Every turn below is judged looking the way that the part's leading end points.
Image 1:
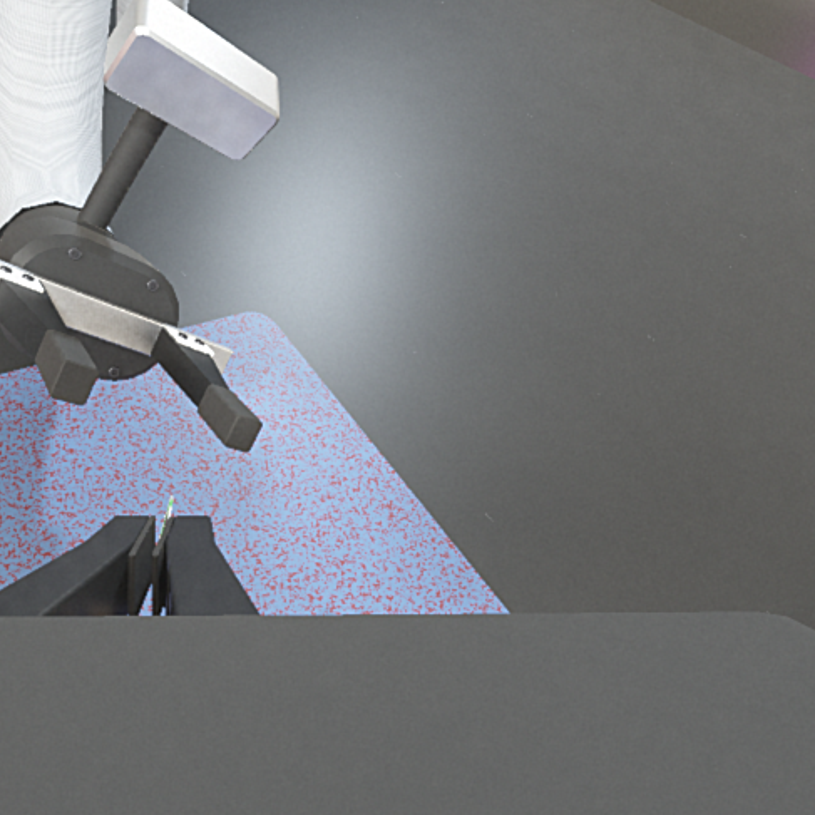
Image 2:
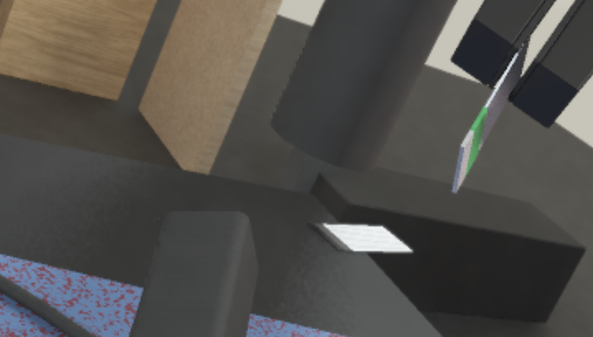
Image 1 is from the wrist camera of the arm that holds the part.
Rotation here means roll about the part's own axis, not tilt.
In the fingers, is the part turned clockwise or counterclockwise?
clockwise
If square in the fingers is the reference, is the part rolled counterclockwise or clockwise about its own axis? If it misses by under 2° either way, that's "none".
clockwise
